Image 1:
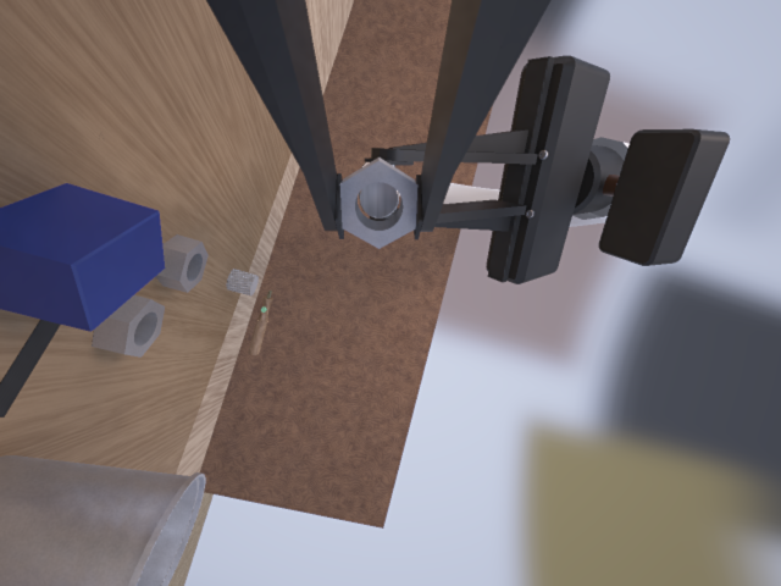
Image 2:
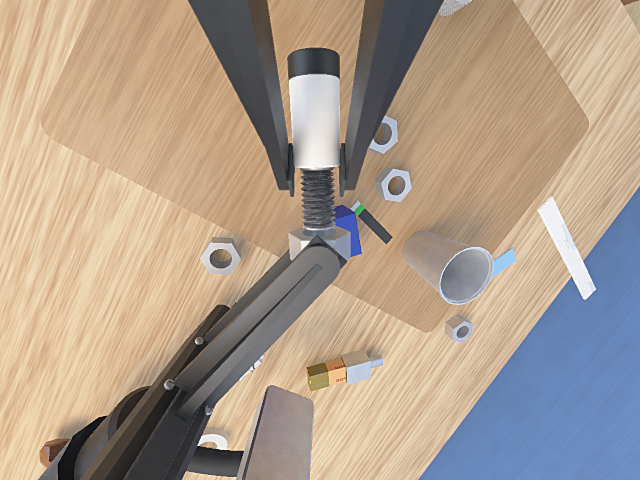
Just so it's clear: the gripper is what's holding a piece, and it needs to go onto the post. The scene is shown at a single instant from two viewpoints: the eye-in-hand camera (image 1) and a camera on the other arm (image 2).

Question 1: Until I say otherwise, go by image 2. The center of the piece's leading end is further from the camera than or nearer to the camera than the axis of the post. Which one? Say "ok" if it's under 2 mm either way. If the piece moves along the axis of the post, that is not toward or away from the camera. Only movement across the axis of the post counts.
ok
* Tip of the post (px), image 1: [379, 198]
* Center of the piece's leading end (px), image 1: [379, 199]
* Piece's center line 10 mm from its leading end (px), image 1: [379, 205]
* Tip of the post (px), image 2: [319, 226]
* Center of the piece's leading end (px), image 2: [319, 231]
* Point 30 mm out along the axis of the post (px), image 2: [321, 283]
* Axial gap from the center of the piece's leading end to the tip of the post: 2.6 mm
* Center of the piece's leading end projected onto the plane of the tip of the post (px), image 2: [318, 226]
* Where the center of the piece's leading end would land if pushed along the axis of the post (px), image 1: [379, 198]
